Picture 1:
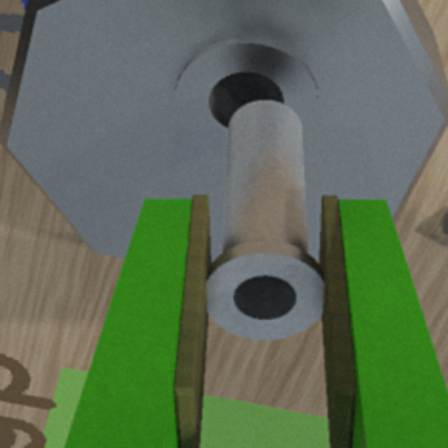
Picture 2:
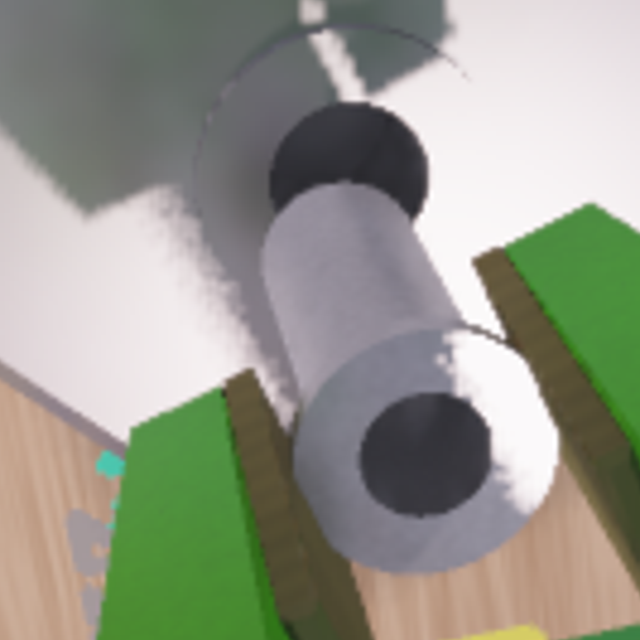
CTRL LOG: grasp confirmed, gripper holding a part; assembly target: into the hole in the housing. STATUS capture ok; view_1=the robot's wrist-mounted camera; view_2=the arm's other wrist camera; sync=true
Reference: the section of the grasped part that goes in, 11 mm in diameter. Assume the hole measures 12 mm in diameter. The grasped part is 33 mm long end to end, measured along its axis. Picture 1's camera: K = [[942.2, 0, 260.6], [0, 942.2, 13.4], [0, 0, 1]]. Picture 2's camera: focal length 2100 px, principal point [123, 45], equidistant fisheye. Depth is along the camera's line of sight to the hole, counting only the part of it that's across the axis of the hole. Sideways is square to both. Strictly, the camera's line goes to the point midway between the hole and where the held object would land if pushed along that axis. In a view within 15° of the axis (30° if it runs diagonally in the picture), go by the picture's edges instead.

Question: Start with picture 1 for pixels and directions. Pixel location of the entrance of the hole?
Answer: [246, 102]
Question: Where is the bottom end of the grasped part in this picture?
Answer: [265, 130]
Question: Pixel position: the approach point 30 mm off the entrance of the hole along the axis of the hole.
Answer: [241, 240]
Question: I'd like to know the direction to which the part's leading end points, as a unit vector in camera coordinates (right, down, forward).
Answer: [0.00, -0.51, 0.86]
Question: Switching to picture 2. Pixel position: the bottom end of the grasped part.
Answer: [340, 258]
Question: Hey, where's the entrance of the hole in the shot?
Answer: [350, 181]
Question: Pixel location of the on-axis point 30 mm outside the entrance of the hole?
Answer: [424, 324]
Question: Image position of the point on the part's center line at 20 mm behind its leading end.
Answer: [388, 368]
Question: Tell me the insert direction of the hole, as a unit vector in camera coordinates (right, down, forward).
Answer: [-0.04, -0.22, 0.97]
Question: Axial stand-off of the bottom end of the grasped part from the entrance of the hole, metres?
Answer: 0.0090 m
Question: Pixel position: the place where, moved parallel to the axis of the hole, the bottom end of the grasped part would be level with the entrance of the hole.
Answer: [323, 219]
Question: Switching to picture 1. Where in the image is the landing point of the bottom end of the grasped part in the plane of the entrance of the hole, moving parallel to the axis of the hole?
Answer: [265, 94]
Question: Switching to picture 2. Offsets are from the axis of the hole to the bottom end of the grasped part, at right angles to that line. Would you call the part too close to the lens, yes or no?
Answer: No
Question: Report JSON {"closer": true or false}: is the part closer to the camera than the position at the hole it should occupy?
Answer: {"closer": false}
